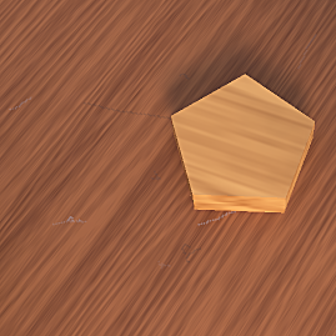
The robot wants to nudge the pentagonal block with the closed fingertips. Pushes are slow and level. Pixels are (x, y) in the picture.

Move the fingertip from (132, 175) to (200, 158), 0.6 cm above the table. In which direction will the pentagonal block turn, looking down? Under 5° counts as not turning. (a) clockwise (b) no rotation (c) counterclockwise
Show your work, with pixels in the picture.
In the picture, it goes mostly right.
The center of mass is at (242, 147).
The push's line passes through the center of mass.
Pushing right, through the center of mass, slides it with almost no turn.
Answer: b
